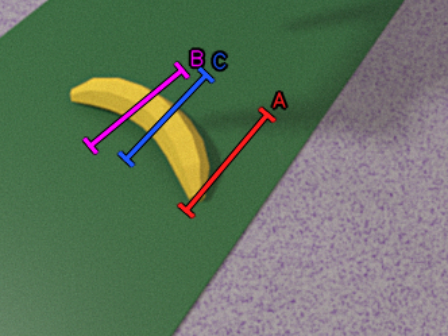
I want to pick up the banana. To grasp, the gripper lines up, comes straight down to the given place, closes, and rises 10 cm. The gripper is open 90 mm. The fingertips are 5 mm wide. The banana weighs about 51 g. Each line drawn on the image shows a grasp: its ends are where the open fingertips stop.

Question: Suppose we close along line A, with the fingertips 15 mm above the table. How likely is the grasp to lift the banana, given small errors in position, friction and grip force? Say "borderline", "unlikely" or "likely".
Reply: unlikely
